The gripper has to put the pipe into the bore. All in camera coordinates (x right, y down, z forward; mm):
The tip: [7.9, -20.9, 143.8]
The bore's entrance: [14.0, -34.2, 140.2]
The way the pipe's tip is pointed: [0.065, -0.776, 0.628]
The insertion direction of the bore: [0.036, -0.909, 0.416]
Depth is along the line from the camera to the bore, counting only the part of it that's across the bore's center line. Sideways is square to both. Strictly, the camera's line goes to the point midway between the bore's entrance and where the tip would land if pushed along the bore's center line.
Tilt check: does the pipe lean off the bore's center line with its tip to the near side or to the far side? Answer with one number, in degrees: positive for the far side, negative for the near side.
14

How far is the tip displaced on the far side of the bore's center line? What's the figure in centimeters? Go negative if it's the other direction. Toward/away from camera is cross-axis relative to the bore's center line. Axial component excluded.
0.8

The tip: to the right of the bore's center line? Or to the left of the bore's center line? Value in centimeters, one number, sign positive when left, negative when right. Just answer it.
0.6

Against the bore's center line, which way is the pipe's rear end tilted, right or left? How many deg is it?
1 degree left
